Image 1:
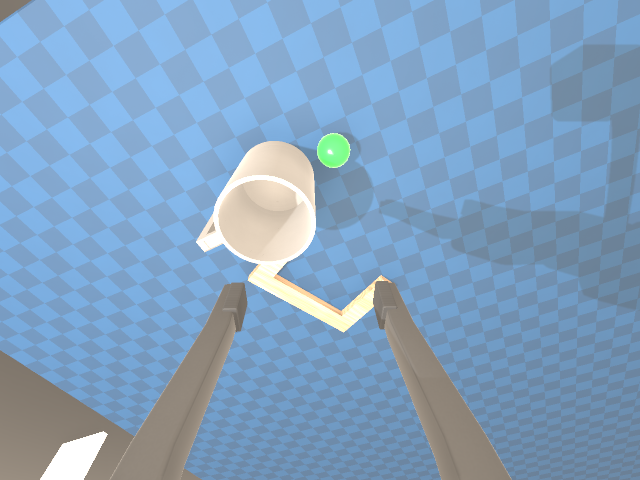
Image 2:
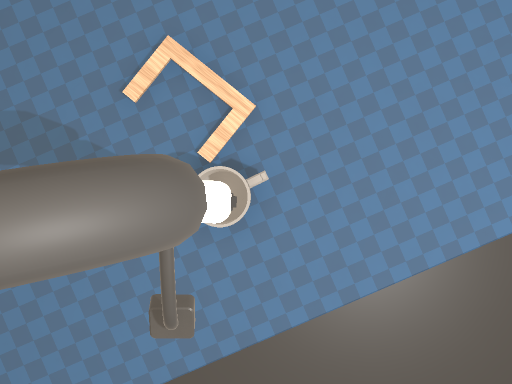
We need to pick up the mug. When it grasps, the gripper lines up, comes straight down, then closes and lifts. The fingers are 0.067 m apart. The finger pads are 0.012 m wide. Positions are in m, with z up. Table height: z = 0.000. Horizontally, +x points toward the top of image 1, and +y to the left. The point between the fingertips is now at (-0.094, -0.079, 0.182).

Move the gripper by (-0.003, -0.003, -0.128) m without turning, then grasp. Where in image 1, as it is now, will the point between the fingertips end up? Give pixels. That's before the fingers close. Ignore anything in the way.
(313, 198)

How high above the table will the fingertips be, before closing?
0.054 m

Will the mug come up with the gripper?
Yes.

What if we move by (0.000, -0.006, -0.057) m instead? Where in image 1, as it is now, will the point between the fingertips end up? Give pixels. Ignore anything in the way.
(319, 236)

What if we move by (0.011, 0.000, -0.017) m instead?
(309, 256)
